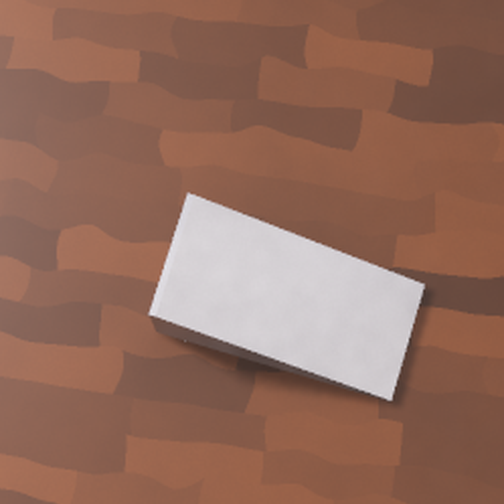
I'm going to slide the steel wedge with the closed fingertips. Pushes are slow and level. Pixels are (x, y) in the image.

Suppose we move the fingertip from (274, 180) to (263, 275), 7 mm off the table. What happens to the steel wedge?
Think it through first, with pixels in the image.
In the image, it goes mostly down.
The center of mass is at (259, 293).
The push's line passes through the center of mass.
Pushing down, through the center of mass, slides it with almost no turn.
Answer: It slides along with almost no turn.
